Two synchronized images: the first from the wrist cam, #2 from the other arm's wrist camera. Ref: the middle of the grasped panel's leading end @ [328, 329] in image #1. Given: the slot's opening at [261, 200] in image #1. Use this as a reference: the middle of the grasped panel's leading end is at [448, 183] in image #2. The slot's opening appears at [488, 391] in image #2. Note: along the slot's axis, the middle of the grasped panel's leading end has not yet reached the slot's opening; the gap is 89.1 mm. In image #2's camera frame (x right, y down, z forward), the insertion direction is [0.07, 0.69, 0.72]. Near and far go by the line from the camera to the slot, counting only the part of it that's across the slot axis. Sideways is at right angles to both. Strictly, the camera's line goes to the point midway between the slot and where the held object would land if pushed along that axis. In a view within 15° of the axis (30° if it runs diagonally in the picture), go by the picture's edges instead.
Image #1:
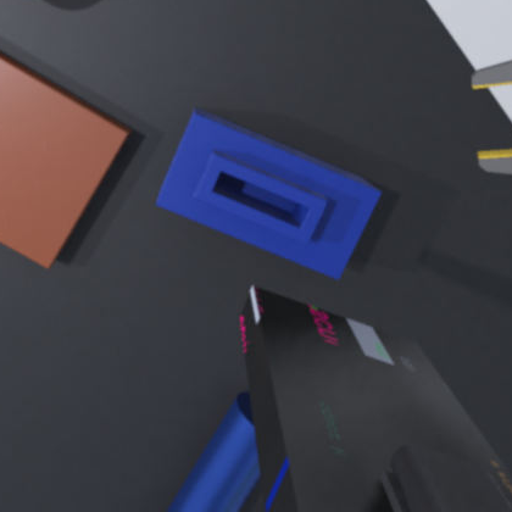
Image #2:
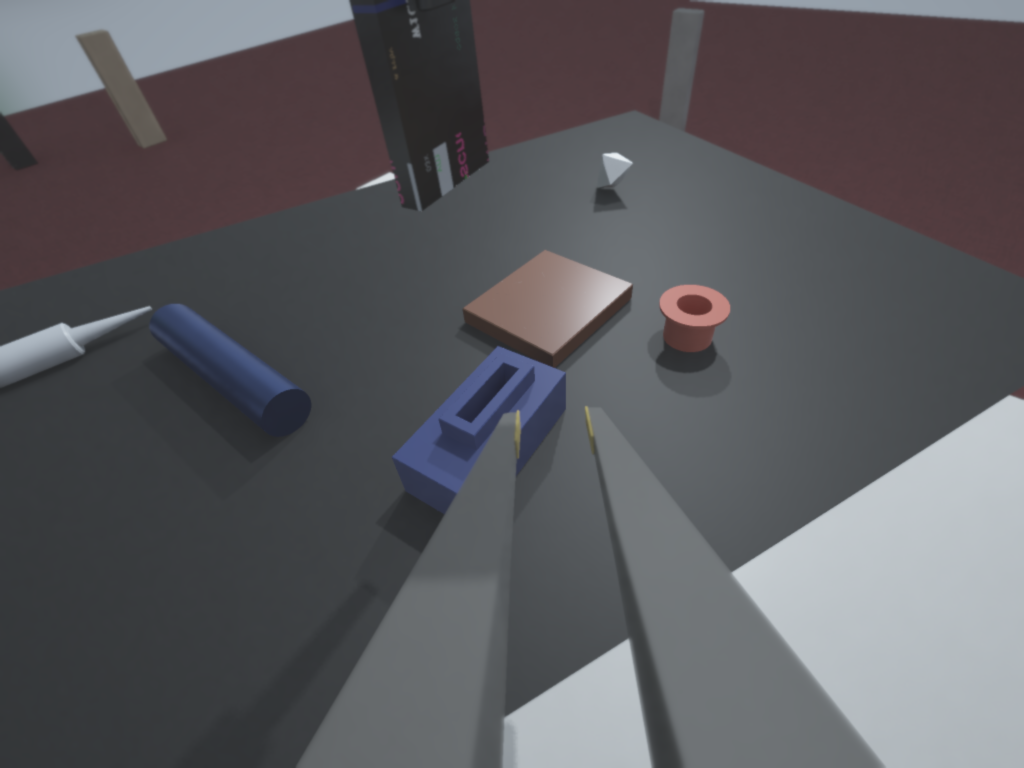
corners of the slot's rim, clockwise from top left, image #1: [220, 171], [310, 208], [301, 228], [211, 191]
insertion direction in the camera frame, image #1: [0.00, -0.15, 0.99]
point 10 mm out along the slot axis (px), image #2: [485, 374]
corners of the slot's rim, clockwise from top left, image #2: [503, 362], [518, 368], [471, 422], [455, 415]
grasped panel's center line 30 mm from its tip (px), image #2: [426, 62]
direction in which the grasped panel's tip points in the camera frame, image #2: [0.09, 0.70, 0.71]
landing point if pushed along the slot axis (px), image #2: [483, 395]
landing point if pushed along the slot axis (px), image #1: [268, 204]

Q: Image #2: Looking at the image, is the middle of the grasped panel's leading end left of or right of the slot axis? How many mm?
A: left, 2.2 mm

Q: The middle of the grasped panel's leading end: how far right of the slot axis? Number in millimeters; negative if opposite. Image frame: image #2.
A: -2.2

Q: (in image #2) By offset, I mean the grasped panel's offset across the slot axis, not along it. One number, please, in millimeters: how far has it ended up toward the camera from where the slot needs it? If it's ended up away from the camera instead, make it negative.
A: +1.9 mm

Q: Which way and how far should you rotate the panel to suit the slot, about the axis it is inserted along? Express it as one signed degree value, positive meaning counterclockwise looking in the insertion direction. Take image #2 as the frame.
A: -3°

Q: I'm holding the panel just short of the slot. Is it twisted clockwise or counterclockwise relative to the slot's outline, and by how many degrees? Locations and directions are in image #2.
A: Counterclockwise, 3 degrees.

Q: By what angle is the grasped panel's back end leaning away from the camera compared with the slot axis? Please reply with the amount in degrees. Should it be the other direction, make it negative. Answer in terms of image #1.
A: 1

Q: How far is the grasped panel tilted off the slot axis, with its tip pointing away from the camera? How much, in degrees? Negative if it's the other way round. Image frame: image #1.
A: -1

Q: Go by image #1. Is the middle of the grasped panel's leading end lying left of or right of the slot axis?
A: right
